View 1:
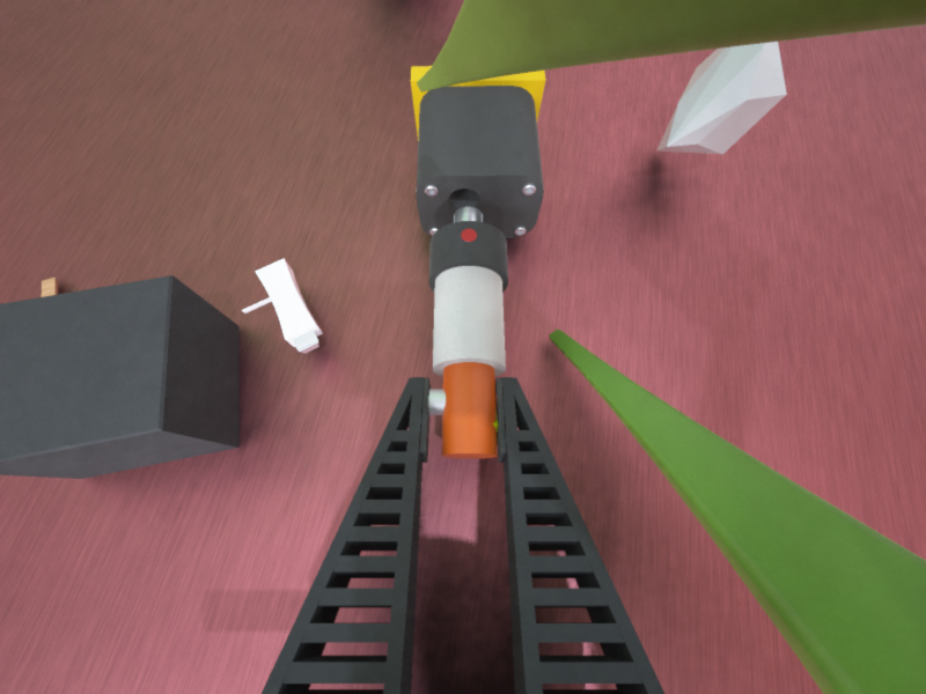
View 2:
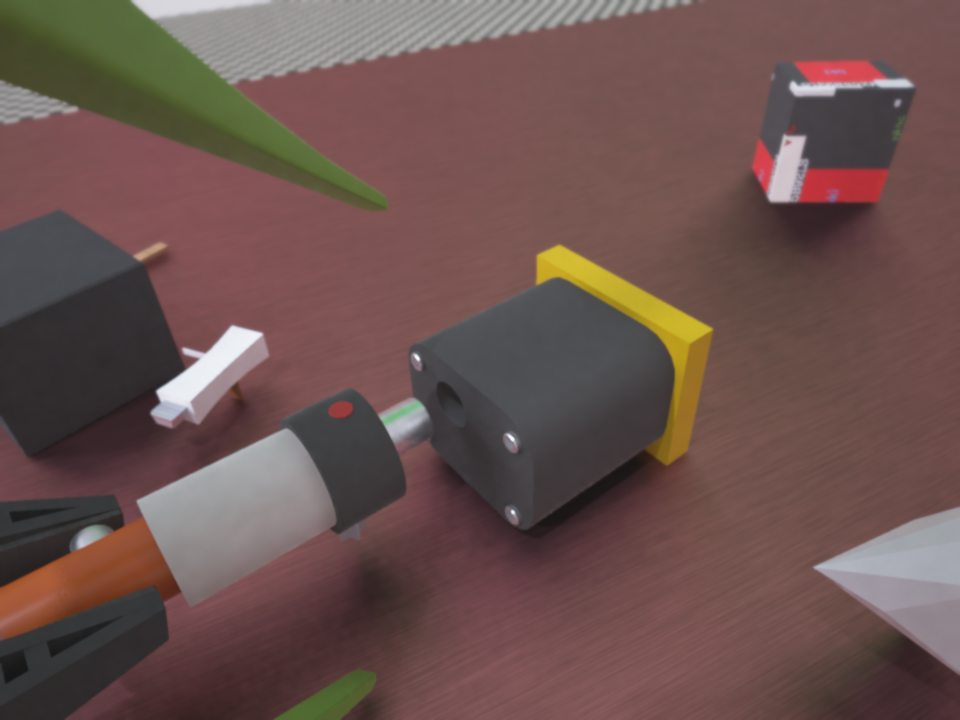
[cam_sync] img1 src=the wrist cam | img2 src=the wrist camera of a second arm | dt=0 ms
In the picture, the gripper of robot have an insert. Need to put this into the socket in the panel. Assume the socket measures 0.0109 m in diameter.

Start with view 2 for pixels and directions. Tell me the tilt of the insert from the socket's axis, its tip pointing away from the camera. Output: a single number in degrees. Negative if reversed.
0
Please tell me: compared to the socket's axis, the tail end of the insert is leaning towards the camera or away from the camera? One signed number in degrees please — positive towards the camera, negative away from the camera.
0
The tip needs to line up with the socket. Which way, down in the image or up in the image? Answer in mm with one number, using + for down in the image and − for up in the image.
0.5
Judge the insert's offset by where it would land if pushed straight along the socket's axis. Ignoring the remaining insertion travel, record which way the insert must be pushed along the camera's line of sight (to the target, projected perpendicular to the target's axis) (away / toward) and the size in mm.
Away, 2.3 mm
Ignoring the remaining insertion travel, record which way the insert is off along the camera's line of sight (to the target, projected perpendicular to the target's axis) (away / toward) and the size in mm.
Toward, 2.3 mm
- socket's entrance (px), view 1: [464, 200]
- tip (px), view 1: [468, 216]
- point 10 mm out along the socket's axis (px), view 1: [464, 224]
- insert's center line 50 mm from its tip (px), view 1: [469, 359]
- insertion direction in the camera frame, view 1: [-0.01, -0.93, 0.35]
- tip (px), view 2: [421, 417]
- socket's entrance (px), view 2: [450, 404]
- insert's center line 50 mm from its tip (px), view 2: [182, 544]
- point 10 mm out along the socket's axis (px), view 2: [412, 425]
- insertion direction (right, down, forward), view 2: [0.79, -0.41, 0.46]
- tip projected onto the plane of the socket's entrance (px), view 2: [453, 400]
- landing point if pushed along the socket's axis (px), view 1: [467, 196]
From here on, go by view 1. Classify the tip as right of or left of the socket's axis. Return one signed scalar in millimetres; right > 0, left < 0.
1.2
